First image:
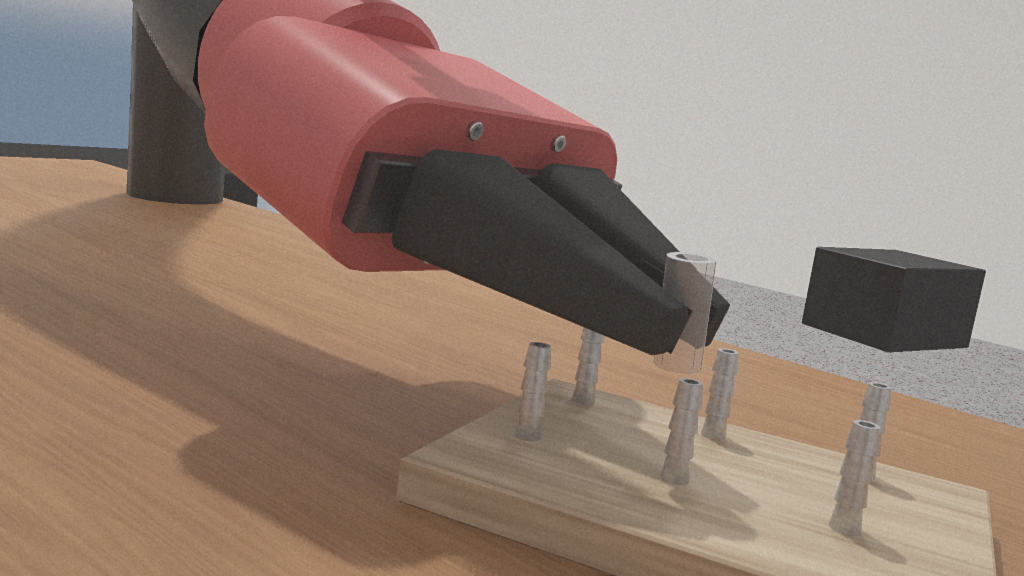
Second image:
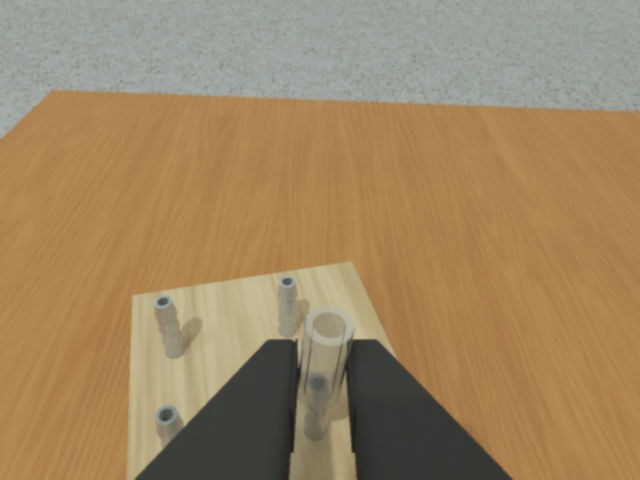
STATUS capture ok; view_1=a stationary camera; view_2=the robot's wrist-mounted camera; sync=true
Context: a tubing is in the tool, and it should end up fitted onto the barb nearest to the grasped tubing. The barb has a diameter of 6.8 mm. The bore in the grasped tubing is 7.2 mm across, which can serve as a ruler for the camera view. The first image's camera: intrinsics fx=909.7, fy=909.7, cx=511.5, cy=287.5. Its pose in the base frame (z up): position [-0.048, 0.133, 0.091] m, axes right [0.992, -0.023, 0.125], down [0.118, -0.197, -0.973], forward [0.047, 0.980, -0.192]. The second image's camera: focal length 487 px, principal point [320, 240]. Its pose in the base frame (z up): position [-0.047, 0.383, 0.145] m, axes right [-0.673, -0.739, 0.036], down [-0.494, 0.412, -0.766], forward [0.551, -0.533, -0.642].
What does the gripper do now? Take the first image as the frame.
Tilt the tubing's rear end 3.2° away from the camera, pivoting on its bottom. Move the tubing 0.0037 m right and 0.0020 m toward the camera. Then slide it straight on.
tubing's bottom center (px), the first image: [677, 365]
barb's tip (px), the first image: [691, 381]
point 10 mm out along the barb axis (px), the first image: [698, 339]
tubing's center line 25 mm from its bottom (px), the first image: [691, 260]
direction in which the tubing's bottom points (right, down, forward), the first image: [-0.08, 0.97, 0.24]
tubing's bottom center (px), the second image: [318, 391]
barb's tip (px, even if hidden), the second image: [317, 382]
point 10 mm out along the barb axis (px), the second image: [319, 359]
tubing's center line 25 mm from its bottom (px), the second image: [329, 326]
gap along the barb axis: 0.0026 m
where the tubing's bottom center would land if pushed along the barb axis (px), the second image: [317, 397]
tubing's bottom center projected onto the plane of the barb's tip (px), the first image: [675, 376]
